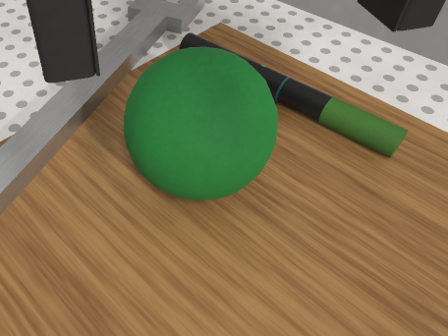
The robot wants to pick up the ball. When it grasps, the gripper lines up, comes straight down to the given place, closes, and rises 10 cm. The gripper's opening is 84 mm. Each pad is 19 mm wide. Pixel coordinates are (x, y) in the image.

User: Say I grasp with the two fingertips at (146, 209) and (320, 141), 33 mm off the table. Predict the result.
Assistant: It slips out as the fingers close.
